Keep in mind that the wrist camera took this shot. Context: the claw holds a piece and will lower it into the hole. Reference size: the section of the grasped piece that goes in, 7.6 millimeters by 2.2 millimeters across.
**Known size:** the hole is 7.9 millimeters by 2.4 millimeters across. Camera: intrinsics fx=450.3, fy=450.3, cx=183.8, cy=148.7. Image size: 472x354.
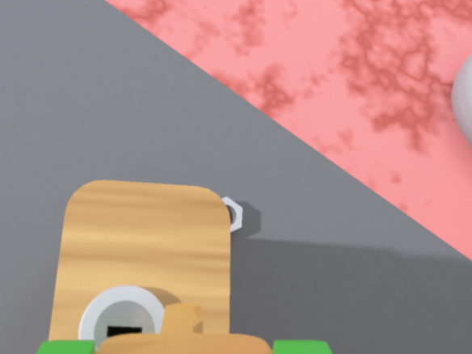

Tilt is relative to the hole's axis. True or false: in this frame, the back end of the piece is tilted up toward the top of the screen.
False

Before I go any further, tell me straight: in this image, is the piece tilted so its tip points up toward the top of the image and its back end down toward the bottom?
Yes

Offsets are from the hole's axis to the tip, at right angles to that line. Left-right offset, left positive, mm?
-12 mm

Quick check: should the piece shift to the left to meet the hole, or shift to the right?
It should shift to the left.

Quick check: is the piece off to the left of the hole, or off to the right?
It's off to the right.

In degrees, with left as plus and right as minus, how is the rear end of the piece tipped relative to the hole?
+6°

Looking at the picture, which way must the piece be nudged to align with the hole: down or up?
Down

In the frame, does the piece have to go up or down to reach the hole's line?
It has to go down in the frame.

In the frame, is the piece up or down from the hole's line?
It's up from the line in the frame.

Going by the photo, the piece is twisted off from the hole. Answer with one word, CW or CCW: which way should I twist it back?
CW
